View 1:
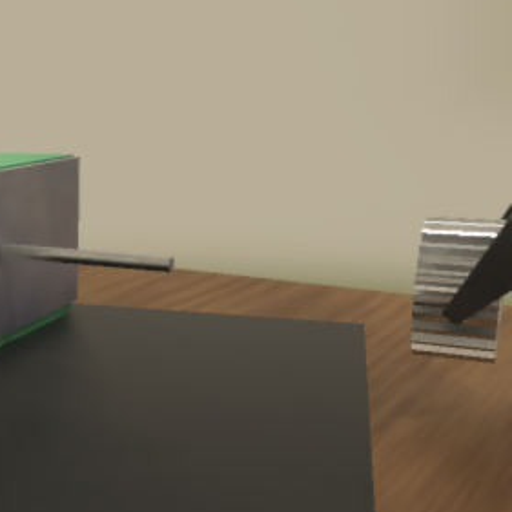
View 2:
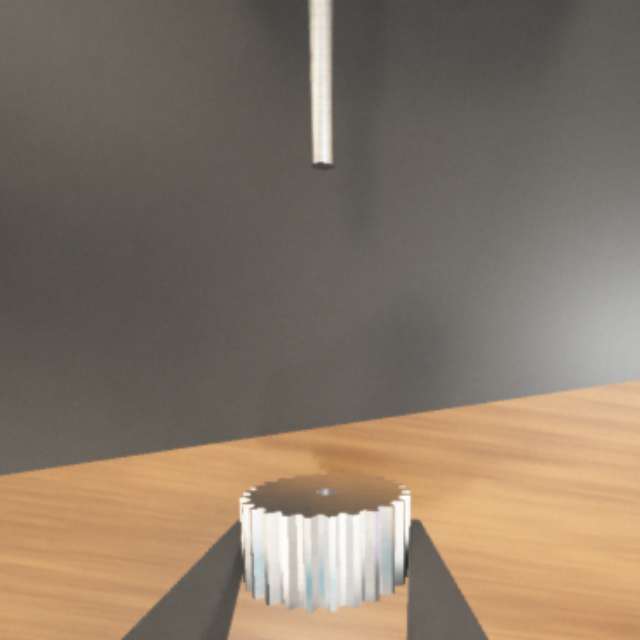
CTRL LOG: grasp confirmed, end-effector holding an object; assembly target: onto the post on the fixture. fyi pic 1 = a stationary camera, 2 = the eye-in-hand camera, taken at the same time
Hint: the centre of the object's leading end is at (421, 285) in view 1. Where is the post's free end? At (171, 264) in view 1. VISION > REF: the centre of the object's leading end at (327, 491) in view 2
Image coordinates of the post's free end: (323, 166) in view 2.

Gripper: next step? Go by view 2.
It's lined up and straight, so push it straight on.

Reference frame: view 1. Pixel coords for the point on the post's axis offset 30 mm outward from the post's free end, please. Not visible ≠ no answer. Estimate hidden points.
(254, 271)

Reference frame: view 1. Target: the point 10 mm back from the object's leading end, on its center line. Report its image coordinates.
(455, 288)

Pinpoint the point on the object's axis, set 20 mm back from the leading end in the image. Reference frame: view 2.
(328, 561)

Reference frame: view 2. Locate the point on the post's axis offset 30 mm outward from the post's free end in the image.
(324, 290)

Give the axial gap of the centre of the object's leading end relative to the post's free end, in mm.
83.2 mm

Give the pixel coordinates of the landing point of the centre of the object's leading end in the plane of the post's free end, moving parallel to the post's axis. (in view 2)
(323, 166)

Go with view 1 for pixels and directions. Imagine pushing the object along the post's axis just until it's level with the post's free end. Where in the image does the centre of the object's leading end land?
(171, 264)

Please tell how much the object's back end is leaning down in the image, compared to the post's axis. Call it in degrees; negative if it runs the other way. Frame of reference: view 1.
0

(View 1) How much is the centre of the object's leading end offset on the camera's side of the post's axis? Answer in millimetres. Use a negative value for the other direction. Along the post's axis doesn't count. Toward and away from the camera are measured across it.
0.0
